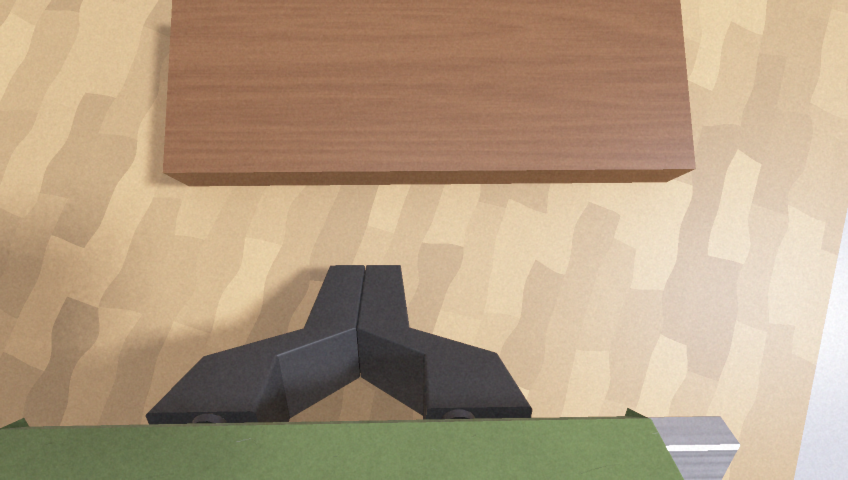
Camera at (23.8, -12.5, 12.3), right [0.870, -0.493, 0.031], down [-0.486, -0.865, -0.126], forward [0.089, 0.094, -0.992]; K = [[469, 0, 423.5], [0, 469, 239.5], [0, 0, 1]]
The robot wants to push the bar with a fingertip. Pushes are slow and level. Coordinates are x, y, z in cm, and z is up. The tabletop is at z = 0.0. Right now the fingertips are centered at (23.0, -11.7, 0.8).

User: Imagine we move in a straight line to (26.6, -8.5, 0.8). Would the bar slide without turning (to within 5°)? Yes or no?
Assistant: Yes
